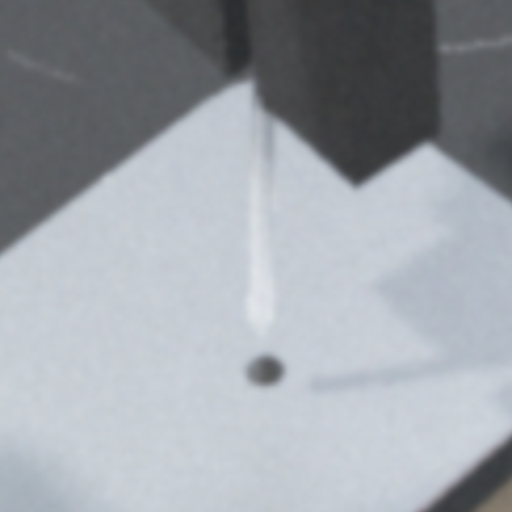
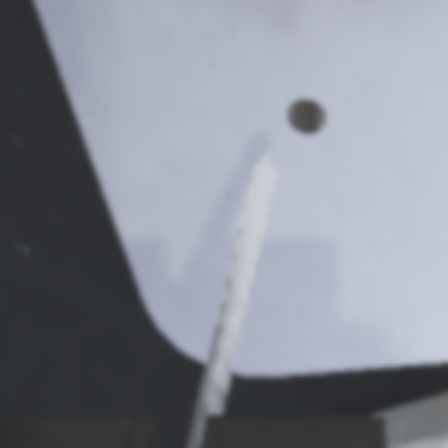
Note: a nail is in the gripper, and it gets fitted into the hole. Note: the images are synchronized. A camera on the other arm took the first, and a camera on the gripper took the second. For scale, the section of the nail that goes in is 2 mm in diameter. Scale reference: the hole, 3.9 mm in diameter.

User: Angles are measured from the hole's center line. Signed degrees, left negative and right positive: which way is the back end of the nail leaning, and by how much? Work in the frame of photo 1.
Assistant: +3.6°
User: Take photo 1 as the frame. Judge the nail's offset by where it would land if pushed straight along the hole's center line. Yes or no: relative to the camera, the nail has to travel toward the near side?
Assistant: No
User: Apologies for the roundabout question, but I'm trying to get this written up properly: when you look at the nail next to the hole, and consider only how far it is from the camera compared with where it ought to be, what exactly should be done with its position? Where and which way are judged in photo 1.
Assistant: Move it farther from the camera
